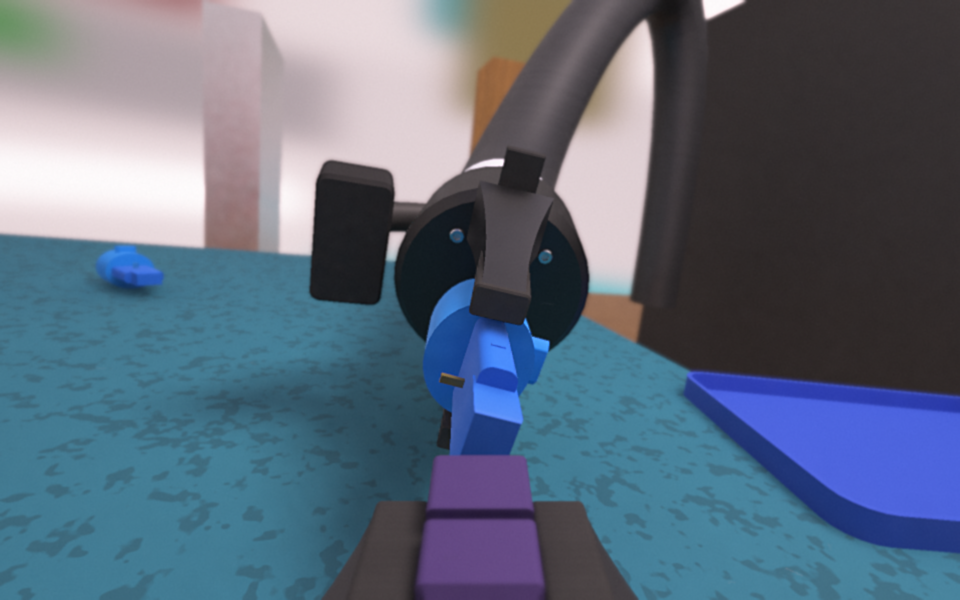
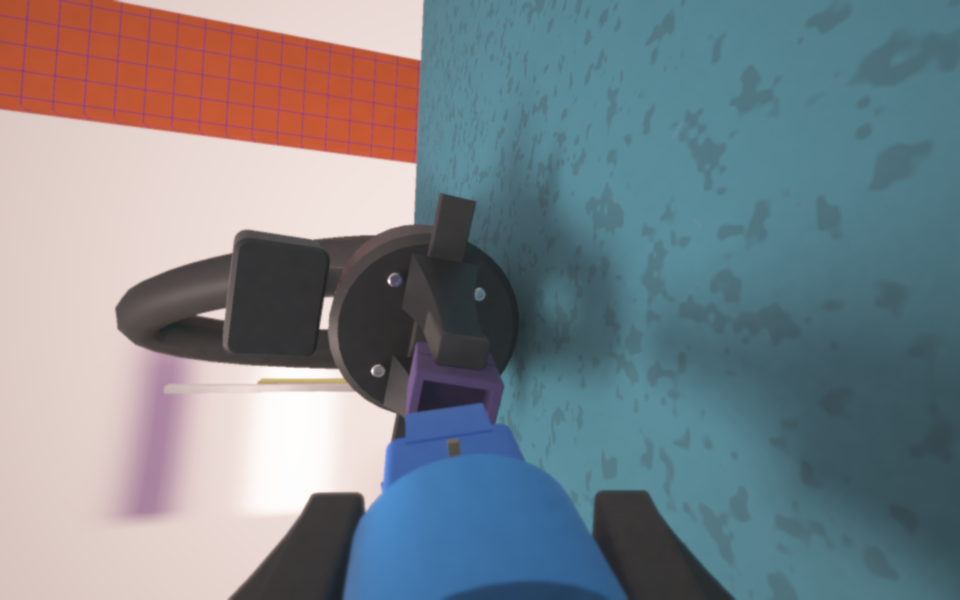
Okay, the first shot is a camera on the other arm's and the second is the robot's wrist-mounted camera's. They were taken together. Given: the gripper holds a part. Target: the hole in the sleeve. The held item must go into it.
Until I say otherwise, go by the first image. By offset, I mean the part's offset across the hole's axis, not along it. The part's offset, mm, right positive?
0.9 mm
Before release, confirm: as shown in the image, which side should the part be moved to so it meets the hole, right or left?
Left
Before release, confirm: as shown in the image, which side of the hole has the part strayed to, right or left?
Right
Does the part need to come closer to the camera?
No.
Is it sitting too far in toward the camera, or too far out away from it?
Too far in toward the camera
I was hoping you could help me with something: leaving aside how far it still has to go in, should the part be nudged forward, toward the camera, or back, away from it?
back
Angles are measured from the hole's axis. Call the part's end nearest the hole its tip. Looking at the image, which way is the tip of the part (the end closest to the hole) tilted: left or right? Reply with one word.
right
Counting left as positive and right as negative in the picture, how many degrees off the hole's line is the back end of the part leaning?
2°
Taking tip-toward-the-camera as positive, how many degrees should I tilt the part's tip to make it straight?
-2 degrees
